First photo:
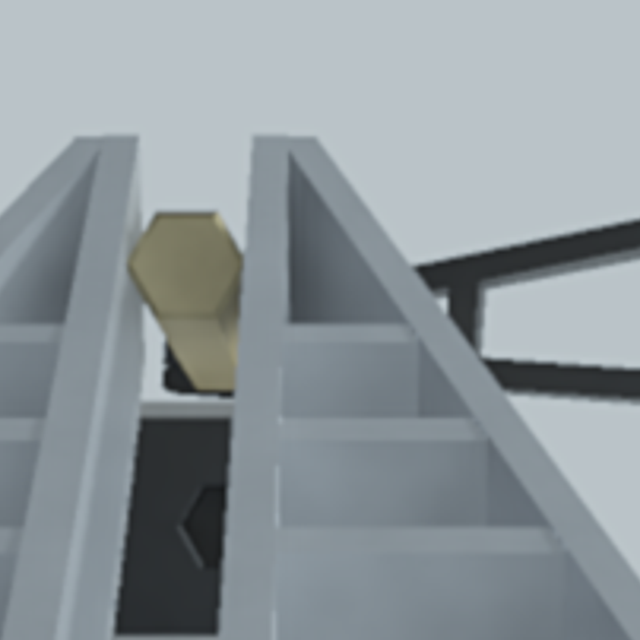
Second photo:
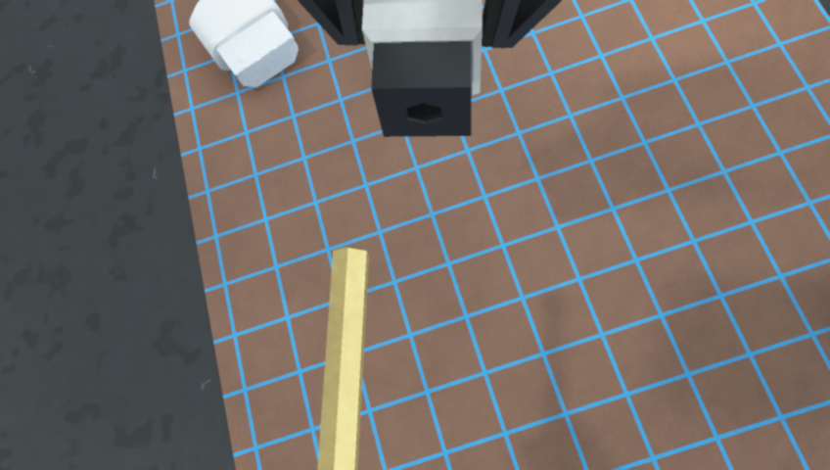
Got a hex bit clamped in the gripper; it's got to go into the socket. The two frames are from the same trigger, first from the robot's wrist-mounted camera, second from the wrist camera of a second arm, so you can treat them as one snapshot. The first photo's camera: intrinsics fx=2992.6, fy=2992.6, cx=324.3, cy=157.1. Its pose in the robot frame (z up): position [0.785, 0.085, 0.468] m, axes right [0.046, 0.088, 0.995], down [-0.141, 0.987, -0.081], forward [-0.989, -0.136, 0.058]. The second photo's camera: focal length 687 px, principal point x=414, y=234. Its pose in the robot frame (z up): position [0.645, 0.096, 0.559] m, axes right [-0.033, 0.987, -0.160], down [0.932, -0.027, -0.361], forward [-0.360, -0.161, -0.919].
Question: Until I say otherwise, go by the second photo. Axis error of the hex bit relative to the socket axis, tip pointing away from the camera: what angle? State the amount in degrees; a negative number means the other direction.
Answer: 0
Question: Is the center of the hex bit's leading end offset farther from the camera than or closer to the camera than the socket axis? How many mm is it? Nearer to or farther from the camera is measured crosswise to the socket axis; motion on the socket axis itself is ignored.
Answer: 1 mm farther
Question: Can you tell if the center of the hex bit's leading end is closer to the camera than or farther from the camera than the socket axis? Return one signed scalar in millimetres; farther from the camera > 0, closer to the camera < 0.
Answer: 1
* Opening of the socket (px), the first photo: x=226, y=525
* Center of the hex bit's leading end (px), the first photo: x=222, y=350
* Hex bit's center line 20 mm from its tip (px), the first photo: x=209, y=320
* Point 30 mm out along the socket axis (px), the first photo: x=208, y=517
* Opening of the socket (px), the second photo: x=424, y=113
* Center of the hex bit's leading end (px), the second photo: x=351, y=251
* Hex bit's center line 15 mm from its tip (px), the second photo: x=344, y=359
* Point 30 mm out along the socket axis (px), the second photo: x=419, y=311
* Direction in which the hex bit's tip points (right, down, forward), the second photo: [0.03, -0.95, 0.32]
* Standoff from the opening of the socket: 22 mm
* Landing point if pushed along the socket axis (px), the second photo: x=359, y=113
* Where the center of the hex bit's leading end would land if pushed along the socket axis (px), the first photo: x=233, y=374
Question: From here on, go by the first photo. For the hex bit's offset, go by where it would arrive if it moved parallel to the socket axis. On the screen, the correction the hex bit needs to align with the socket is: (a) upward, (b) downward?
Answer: (b) downward
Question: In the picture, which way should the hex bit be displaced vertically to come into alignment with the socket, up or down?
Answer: Down
